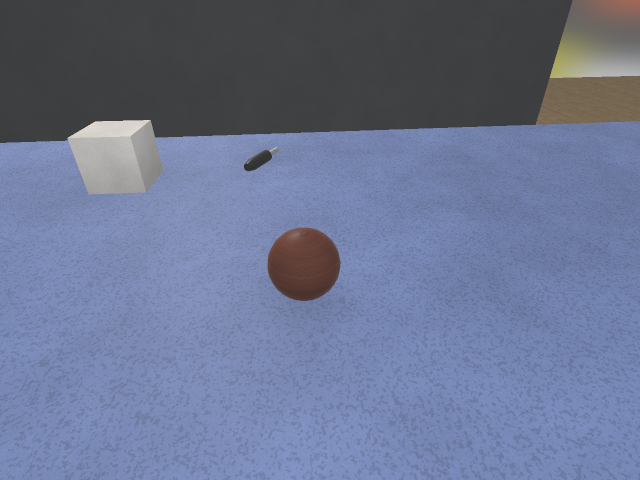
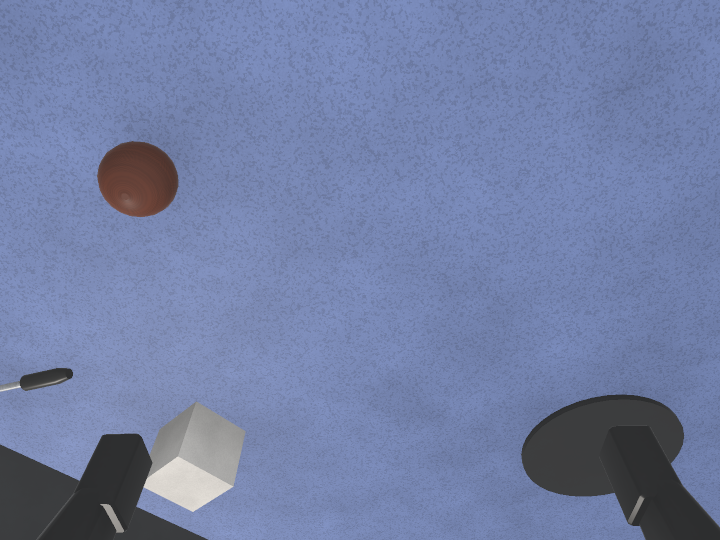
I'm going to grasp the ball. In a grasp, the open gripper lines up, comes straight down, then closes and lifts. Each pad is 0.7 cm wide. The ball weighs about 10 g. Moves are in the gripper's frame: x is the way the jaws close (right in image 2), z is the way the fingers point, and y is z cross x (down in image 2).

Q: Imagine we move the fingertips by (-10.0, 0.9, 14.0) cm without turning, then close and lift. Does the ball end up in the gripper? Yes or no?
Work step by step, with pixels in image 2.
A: Open fingertips: (36, 194) and (246, 189)
Their height above the table: 1.5 cm
Way in: clear.
The fingers overlap it by 1.7 cm from their tips.
Width at the pads: 3.1 cm
Once gripped, the pads press on it about 10° from head-on.
Weight: about 10 g
Center of mass: (139, 179), 0.6 cm horizontally from the middle of where it's gripped
The pads can hold that.
Answer: Yes

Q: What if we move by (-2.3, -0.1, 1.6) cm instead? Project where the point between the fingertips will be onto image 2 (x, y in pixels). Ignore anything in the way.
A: (274, 384)

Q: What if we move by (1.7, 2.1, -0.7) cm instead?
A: (453, 533)

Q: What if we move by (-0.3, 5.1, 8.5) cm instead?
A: (363, 343)
